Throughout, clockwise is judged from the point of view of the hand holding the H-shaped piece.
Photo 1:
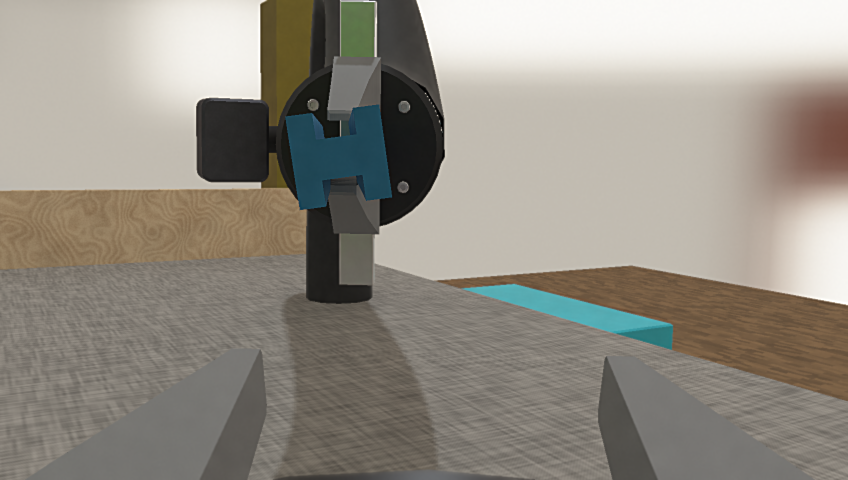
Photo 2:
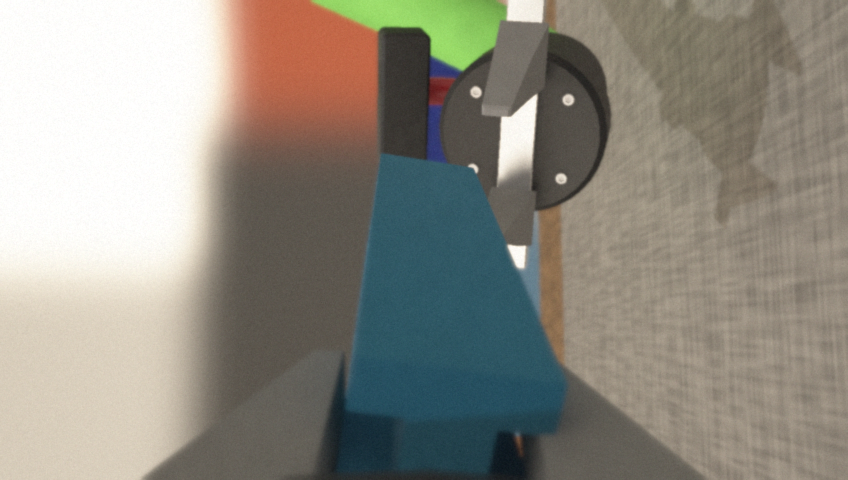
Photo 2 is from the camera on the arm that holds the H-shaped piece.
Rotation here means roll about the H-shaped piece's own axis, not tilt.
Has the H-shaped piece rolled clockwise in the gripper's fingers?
Yes

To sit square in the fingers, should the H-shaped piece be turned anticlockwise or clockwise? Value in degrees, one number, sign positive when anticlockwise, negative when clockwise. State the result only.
8

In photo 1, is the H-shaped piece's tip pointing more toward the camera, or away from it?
Toward

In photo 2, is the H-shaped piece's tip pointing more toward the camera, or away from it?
Away
